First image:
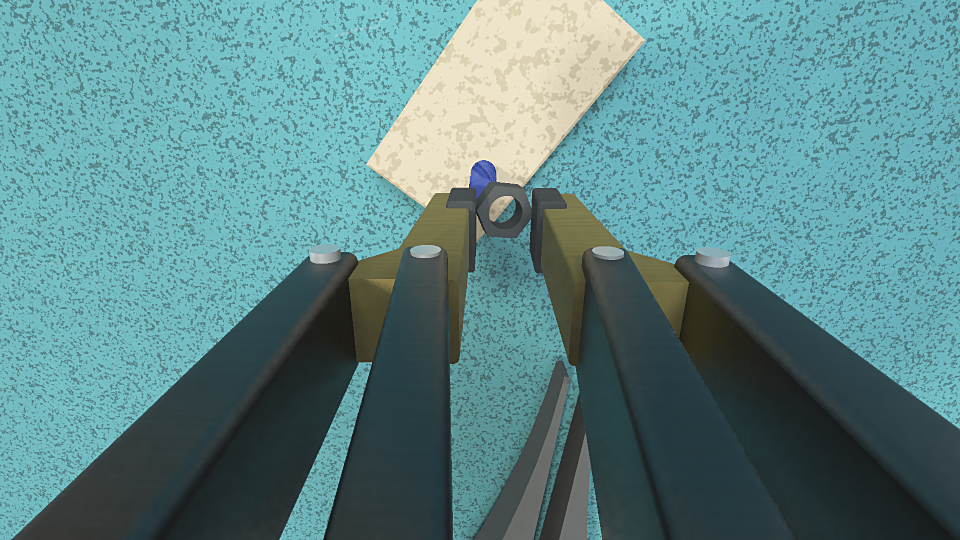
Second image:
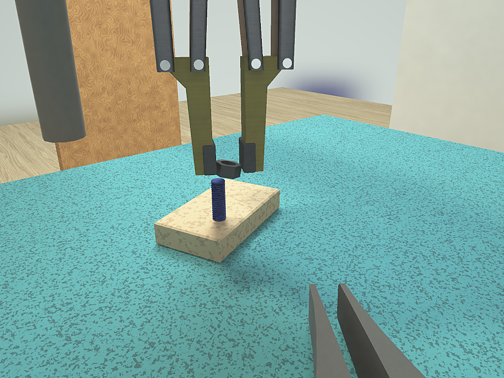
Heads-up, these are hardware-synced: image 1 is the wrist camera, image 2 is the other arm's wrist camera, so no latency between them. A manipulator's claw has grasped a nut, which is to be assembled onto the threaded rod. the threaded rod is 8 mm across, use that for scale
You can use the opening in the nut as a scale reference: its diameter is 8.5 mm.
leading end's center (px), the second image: (226, 175)
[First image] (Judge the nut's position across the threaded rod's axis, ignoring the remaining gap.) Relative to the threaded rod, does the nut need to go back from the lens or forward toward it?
Forward toward the lens, 2.9 mm.
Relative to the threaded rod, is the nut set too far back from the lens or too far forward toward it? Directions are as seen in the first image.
Too far back from the lens, 2.9 mm.
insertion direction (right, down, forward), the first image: [0.04, -0.42, 0.91]
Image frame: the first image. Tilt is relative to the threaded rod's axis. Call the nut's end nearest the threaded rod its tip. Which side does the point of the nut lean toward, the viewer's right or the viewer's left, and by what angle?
The viewer's left, 11°
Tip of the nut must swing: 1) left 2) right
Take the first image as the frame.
2
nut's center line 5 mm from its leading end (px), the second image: (228, 166)
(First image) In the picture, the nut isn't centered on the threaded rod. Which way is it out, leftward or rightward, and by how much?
Rightward, 4.4 mm
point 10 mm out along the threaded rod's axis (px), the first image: (482, 203)
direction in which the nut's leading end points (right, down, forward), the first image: [-0.16, -0.35, 0.92]
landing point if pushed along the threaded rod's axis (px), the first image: (499, 202)
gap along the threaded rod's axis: 3.9 mm
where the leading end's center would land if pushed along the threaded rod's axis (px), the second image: (226, 181)
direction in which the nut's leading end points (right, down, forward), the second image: [-0.18, 0.94, 0.29]
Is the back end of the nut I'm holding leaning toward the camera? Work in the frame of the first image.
Yes.
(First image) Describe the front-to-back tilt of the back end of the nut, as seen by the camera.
Leaning toward the camera
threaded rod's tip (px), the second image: (217, 180)
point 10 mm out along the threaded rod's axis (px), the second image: (217, 163)
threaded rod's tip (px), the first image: (482, 192)
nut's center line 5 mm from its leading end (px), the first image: (504, 211)
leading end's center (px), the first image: (499, 206)
